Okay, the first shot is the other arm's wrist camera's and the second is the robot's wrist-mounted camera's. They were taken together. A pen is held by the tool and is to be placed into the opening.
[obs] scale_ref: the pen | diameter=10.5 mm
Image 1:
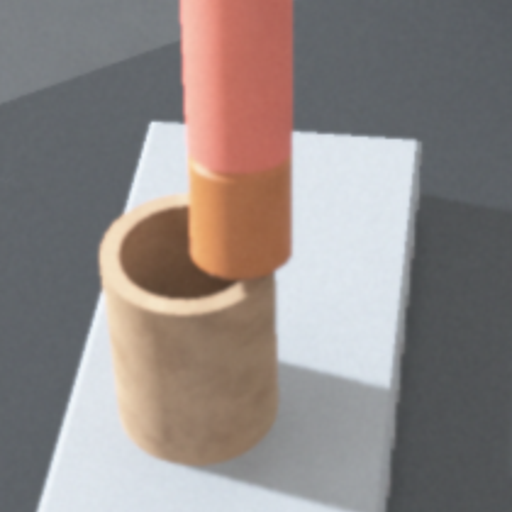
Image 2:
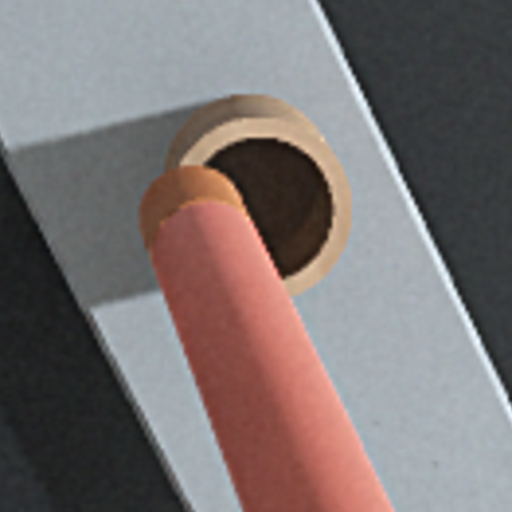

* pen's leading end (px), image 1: (242, 258)
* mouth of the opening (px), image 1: (187, 251)
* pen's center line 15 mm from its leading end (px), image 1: (239, 130)
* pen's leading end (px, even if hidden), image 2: (189, 213)
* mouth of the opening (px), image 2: (260, 210)
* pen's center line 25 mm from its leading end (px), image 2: (224, 295)
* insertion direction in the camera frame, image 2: [-0.11, -0.23, 0.97]
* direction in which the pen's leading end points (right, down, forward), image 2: [-0.20, -0.38, 0.90]
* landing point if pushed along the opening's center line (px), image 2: (188, 210)
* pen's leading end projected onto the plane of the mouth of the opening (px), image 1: (243, 277)
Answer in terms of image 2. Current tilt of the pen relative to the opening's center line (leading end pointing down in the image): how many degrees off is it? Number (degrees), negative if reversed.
-9
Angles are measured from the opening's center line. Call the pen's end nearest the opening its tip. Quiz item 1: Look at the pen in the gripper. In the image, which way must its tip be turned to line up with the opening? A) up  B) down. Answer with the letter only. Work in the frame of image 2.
B
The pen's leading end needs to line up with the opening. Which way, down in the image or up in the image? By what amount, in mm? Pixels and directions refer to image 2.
0.2 mm down
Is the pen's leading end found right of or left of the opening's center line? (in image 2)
left
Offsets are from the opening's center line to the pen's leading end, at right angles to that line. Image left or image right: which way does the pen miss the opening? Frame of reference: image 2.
Image left
